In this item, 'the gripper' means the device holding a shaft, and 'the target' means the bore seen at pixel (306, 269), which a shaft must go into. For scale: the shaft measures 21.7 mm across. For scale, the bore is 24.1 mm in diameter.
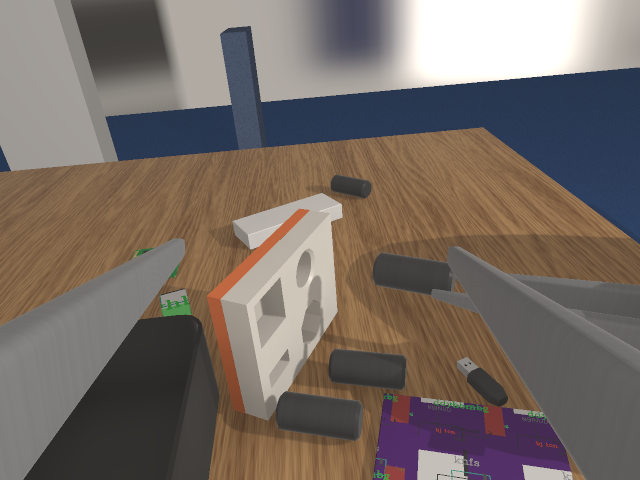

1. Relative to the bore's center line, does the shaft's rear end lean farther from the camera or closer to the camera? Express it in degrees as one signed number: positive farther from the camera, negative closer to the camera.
0
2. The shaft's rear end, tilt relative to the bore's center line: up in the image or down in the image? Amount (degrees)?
0°
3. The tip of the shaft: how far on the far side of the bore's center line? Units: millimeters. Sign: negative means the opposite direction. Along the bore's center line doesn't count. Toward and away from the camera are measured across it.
12.6
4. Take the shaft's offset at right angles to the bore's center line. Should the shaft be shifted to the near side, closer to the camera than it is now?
Yes
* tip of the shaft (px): (376, 268)
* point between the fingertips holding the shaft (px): (436, 281)
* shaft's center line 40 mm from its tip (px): (440, 279)
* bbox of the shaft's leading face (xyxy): [372, 255, 380, 282]
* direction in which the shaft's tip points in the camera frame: [-0.91, -0.14, 0.40]
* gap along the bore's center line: 43.1 mm
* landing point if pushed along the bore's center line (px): (315, 258)
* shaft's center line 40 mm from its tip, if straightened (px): (440, 279)
